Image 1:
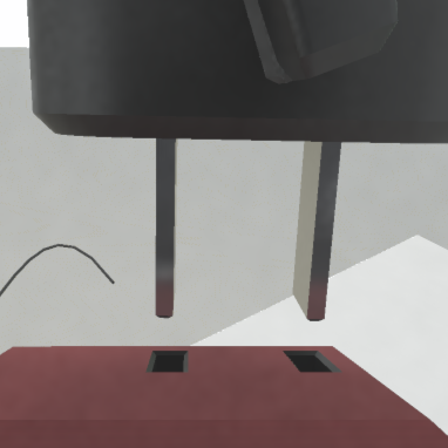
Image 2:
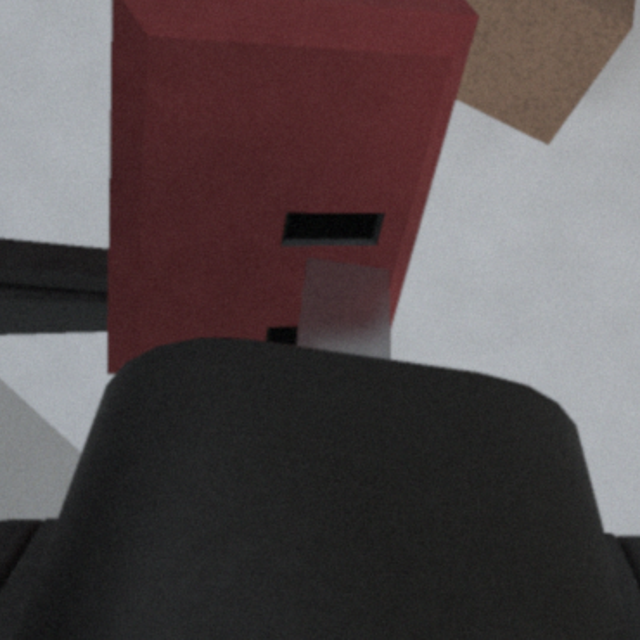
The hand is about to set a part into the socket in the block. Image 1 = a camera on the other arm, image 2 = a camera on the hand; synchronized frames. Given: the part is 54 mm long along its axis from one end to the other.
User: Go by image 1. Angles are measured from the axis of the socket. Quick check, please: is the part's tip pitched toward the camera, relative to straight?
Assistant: No
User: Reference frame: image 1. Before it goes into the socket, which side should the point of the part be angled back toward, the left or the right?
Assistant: It should be angled back toward the right.
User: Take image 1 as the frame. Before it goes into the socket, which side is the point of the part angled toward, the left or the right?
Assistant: It's angled toward the left.
